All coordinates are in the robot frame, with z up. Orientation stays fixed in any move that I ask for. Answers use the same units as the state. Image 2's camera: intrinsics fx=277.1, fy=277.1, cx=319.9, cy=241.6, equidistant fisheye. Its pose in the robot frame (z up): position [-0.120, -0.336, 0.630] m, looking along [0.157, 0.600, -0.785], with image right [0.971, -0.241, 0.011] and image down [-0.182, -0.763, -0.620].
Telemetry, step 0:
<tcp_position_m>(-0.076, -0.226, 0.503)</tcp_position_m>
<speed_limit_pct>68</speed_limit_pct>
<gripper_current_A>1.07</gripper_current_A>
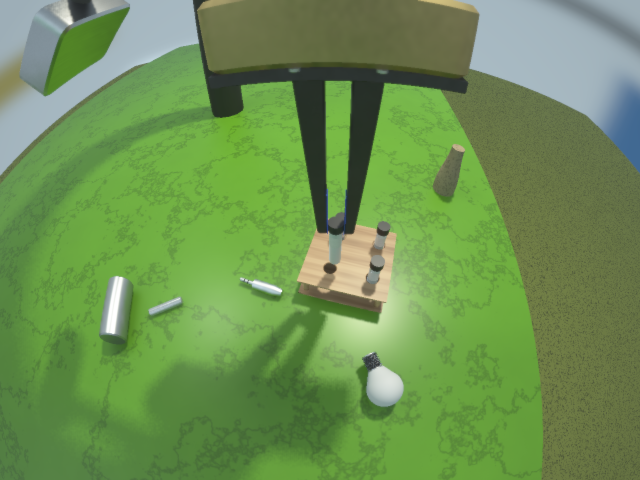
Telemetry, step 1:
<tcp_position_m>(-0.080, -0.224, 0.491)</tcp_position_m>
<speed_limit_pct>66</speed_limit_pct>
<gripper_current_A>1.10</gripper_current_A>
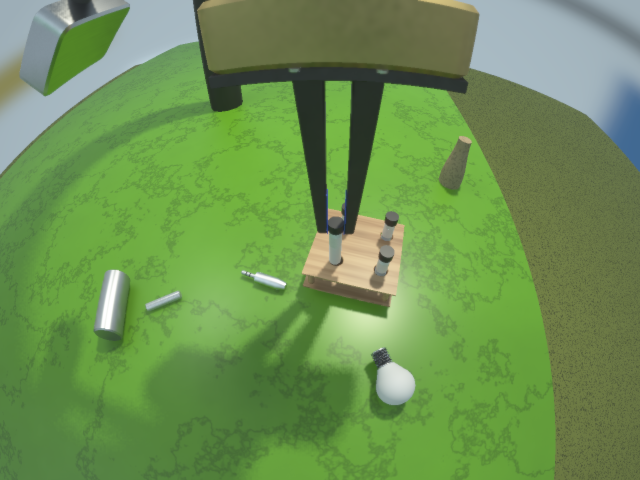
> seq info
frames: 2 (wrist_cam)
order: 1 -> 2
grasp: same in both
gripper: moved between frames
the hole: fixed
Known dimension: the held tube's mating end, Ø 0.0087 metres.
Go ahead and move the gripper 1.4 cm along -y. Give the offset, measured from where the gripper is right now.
(0.000, -0.014, 0.000)
